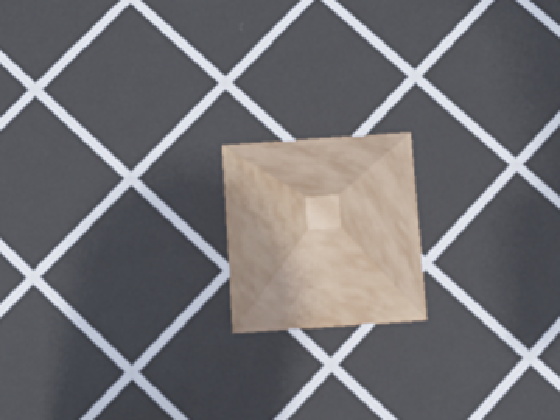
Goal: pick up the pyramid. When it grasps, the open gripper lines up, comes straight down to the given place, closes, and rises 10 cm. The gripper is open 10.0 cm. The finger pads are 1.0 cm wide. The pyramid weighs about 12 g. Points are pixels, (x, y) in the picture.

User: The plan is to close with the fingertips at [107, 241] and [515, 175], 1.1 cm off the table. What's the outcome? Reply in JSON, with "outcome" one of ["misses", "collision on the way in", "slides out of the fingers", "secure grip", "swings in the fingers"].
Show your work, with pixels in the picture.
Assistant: Way in: clear.
The fingers overlap it by 1.1 cm from their tips.
They meet a corner or a slope.
That's too steep for friction to hold.
Answer: {"outcome": "slides out of the fingers"}
